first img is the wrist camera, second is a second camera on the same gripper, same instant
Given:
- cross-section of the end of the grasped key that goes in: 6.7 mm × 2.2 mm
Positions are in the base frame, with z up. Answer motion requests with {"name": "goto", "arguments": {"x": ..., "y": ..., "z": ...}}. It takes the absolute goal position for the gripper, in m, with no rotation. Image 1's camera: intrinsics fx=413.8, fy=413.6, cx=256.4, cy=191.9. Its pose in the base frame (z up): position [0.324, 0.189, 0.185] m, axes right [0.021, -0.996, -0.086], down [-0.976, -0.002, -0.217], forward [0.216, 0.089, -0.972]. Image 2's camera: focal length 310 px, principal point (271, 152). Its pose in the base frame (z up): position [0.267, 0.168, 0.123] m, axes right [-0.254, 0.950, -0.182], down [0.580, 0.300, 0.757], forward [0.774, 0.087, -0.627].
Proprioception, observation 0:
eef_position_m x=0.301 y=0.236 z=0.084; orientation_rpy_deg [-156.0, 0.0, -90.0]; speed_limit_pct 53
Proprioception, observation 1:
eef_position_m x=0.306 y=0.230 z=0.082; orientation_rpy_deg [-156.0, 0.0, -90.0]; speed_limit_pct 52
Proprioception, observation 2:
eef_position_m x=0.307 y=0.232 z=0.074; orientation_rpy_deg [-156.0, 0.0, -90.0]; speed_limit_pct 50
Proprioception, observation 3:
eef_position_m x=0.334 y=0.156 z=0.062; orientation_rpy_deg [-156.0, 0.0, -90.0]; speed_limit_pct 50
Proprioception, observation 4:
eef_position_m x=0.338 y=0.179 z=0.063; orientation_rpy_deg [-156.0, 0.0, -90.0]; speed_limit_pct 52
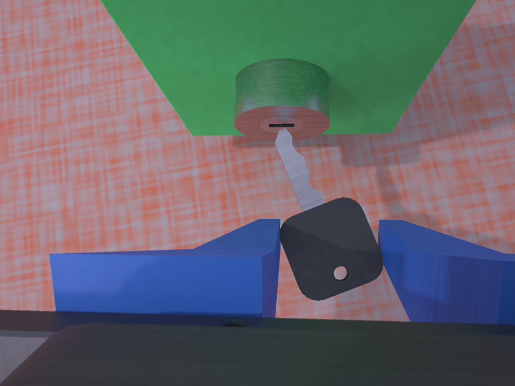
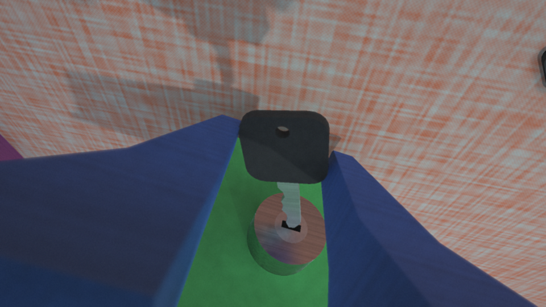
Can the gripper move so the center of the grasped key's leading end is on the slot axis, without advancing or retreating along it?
{"name": "goto", "arguments": {"x": 0.338, "y": 0.179, "z": 0.063}}
